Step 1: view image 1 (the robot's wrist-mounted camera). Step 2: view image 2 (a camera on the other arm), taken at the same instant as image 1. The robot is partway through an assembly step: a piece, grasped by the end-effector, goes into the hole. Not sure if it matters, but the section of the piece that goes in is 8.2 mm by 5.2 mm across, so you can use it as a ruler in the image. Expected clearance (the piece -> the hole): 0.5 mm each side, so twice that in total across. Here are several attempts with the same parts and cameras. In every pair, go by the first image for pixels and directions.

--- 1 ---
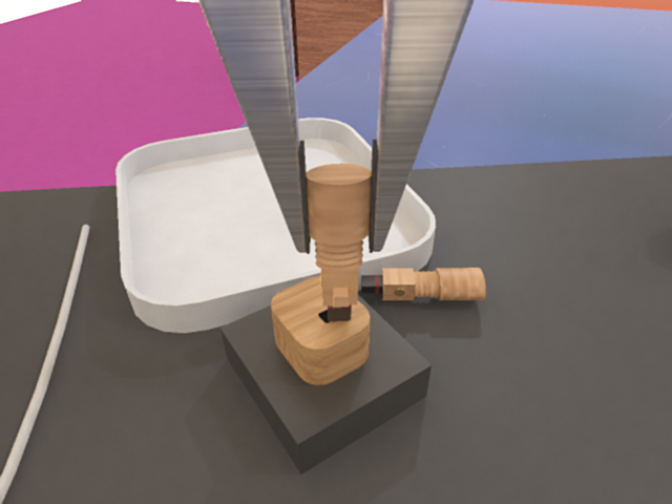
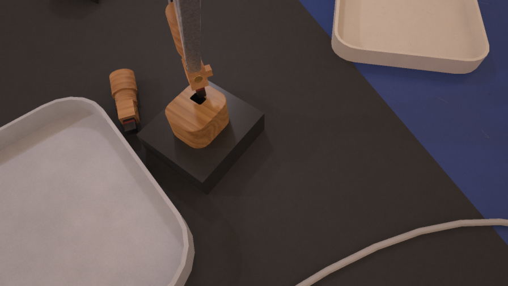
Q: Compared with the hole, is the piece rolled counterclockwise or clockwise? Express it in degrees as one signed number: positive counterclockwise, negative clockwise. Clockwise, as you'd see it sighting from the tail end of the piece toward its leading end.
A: -31
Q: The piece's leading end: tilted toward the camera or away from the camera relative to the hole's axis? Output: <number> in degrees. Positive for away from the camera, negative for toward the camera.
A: 0
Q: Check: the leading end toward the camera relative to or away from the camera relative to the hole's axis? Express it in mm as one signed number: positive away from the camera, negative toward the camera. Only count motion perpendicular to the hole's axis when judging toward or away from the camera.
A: -2.8

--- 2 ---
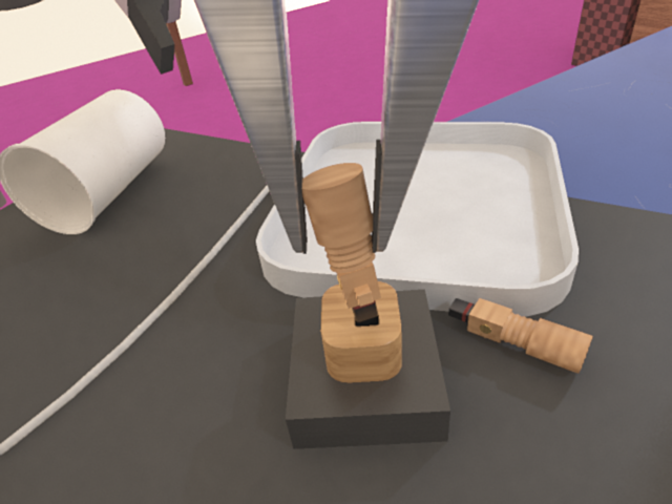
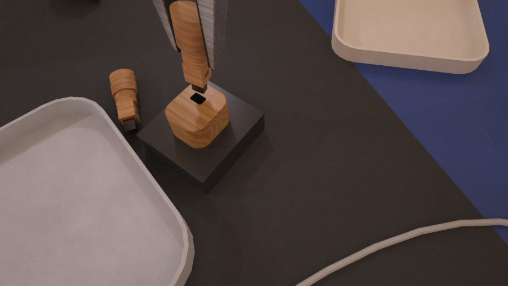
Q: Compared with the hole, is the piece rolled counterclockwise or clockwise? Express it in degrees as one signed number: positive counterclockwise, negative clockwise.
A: 14
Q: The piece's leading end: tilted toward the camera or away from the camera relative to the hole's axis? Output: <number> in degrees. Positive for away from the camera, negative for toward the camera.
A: 0
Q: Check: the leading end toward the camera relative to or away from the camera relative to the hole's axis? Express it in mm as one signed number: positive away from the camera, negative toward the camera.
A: -3.1

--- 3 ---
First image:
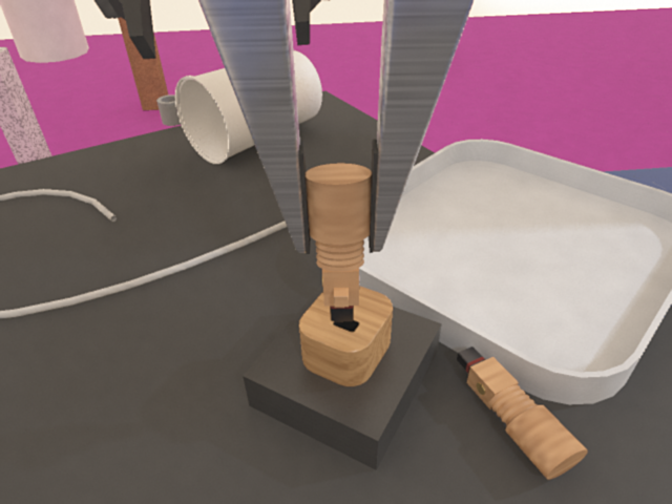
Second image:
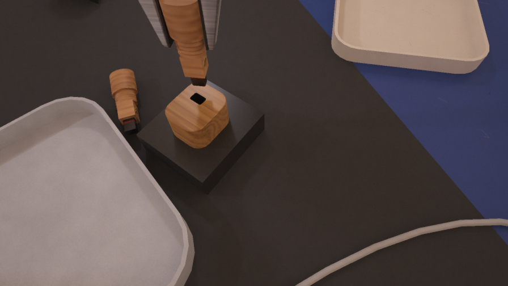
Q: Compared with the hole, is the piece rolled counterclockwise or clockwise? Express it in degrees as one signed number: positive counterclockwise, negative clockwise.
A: 29
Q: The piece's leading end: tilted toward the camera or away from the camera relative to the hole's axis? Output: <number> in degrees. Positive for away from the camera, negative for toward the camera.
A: 0
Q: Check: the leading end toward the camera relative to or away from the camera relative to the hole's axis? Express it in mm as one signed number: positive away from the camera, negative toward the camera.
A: -5.0

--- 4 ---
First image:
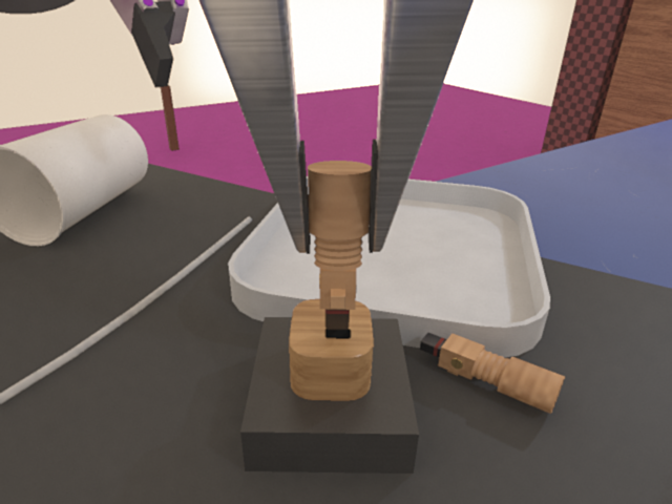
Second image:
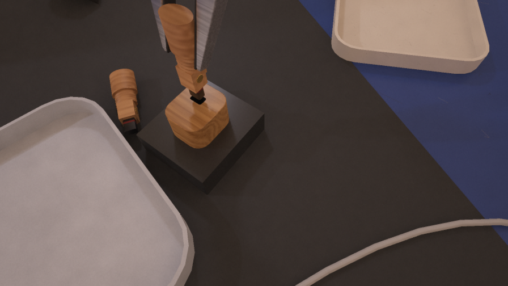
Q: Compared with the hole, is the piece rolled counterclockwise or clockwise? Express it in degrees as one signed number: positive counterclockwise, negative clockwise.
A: 0
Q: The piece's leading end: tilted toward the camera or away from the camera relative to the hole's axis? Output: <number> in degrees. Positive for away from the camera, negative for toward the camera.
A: 0
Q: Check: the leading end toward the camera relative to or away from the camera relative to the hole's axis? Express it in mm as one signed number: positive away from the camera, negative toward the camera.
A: -0.2

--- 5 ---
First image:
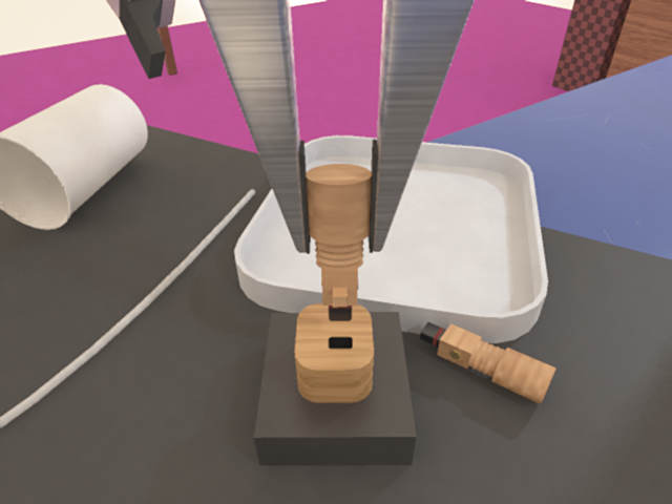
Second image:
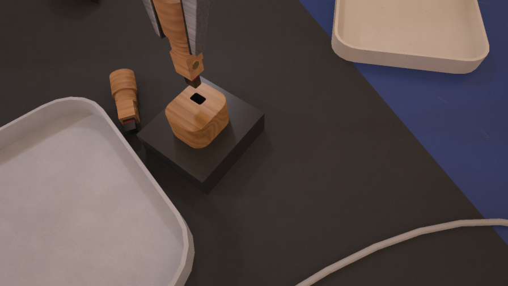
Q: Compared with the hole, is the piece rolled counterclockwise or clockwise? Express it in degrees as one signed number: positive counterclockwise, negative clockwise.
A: 0
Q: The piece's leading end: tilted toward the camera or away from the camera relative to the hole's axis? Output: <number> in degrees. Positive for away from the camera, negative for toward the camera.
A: 0
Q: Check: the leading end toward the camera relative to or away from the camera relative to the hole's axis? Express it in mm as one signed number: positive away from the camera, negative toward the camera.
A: 0.0

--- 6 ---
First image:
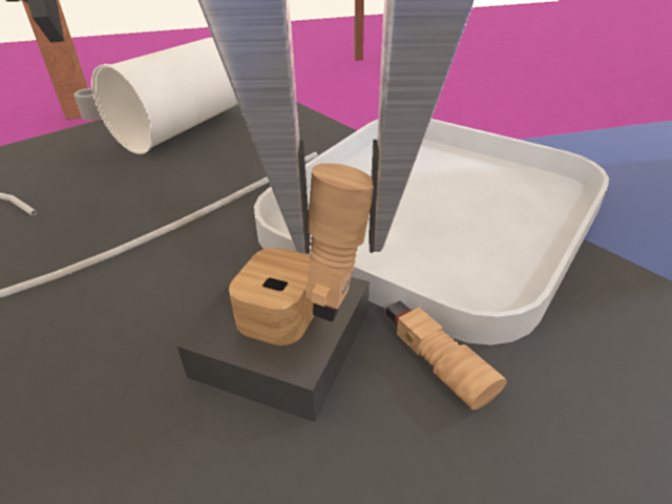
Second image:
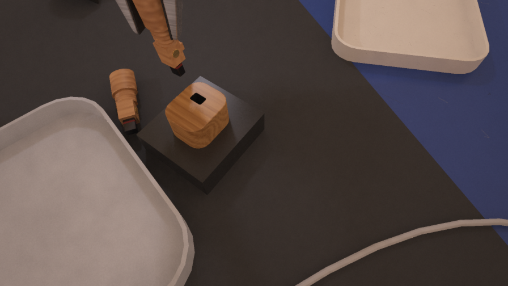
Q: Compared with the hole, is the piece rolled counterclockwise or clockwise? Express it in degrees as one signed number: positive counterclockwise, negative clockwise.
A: -1
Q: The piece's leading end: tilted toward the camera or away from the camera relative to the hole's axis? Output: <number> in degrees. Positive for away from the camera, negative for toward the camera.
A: 3
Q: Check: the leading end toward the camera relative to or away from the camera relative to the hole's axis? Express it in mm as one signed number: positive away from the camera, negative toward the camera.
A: -18.8
